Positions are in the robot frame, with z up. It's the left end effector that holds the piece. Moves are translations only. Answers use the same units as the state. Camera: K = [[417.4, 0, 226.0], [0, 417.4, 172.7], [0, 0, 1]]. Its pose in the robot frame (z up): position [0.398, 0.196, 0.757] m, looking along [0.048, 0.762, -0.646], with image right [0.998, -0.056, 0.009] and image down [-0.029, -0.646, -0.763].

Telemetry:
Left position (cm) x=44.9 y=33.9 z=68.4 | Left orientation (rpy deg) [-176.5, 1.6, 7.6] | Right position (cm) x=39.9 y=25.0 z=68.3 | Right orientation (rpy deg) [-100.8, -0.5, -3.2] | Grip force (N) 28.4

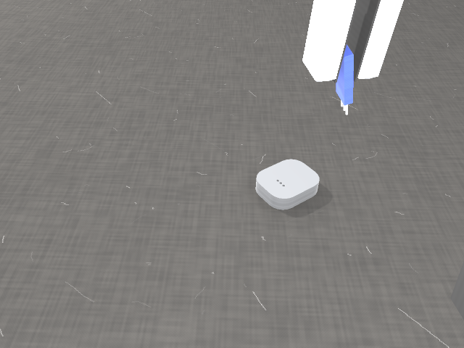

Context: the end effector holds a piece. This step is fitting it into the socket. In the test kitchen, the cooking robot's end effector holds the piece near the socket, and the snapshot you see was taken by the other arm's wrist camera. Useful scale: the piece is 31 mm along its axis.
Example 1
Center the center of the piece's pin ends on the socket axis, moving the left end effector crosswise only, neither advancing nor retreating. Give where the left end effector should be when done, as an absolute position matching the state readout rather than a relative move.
x=43.3 y=36.8 z=68.4
